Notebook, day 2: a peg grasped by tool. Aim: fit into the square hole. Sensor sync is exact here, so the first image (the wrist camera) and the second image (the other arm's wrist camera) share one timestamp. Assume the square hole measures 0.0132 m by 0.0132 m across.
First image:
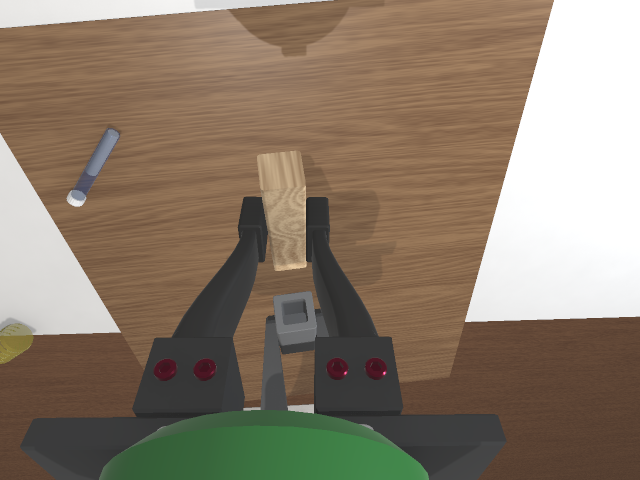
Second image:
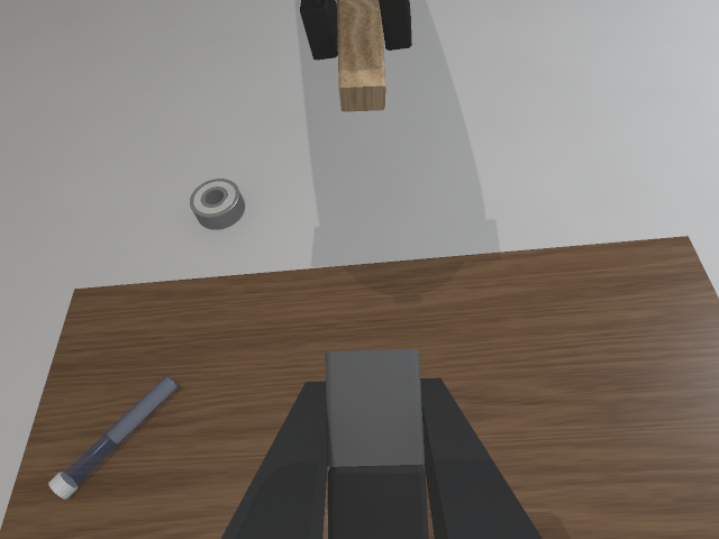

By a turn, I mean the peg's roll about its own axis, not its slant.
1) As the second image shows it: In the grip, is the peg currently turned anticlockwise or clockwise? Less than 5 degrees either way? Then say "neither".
Clockwise
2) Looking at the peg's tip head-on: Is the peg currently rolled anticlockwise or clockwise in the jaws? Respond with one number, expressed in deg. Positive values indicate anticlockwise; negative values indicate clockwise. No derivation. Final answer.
-8
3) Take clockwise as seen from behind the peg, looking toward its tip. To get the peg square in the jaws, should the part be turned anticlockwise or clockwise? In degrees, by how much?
Clockwise, 8 degrees
